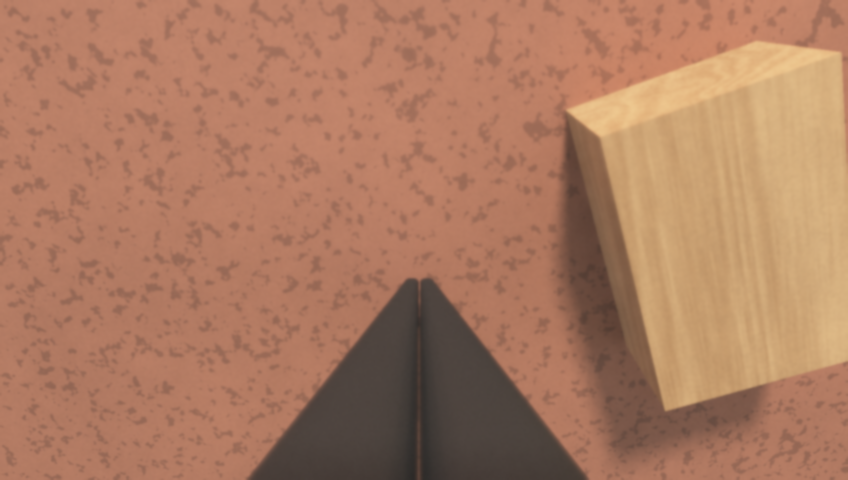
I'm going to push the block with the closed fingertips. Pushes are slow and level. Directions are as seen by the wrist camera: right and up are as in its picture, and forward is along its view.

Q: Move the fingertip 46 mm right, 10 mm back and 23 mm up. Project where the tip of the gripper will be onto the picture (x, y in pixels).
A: (660, 198)

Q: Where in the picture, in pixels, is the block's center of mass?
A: (709, 232)

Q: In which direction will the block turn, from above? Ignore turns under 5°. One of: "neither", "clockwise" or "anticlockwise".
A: clockwise
